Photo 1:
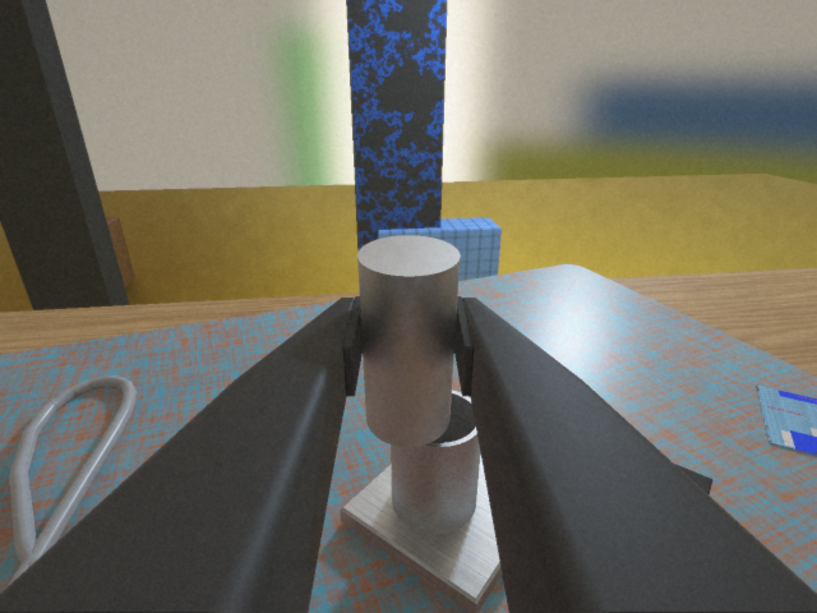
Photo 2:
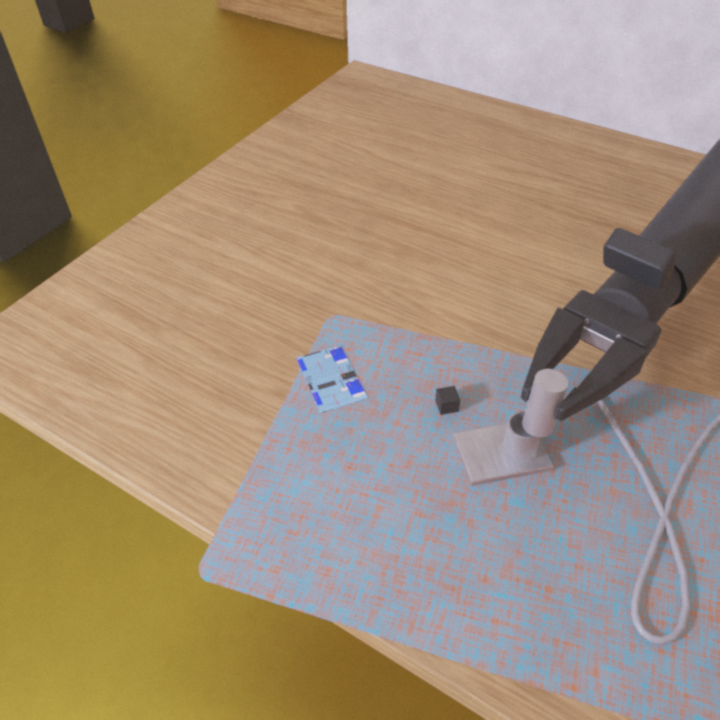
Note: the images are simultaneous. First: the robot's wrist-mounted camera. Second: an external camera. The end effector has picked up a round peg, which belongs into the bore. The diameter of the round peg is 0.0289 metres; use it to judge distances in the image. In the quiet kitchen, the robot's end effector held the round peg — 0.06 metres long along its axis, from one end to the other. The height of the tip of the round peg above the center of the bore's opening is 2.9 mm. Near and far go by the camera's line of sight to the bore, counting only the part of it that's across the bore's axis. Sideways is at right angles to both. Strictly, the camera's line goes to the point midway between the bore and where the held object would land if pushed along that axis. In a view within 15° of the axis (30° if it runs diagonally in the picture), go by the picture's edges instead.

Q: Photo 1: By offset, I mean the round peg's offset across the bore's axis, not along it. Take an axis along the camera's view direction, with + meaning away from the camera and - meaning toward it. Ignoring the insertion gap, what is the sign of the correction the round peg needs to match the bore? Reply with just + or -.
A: +
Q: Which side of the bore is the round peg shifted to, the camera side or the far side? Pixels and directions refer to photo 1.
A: The camera side, 4.6 mm.
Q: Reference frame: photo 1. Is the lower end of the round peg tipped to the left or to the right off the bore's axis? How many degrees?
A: left, 0.4°
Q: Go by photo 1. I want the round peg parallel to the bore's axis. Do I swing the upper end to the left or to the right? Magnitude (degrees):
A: left, 0.4°
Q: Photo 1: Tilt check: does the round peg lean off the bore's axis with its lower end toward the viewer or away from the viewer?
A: away
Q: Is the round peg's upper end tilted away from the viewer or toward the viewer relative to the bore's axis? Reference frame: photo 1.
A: toward
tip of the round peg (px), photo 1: (408, 415)
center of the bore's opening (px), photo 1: (436, 414)
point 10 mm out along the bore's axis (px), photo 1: (437, 391)
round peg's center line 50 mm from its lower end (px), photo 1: (408, 286)
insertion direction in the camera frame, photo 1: [0.00, 0.91, 0.42]
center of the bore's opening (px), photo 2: (525, 424)
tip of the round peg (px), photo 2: (537, 425)
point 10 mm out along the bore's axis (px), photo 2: (527, 418)
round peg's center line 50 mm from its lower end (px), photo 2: (549, 388)
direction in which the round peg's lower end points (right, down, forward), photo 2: [-0.03, 0.72, 0.69]
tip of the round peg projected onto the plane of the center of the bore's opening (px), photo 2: (537, 427)
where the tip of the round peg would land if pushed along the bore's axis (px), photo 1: (408, 422)
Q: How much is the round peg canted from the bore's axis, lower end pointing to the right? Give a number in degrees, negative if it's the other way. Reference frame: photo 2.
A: -1.3
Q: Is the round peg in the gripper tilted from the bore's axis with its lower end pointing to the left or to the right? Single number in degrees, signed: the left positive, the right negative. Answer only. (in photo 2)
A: 1.3
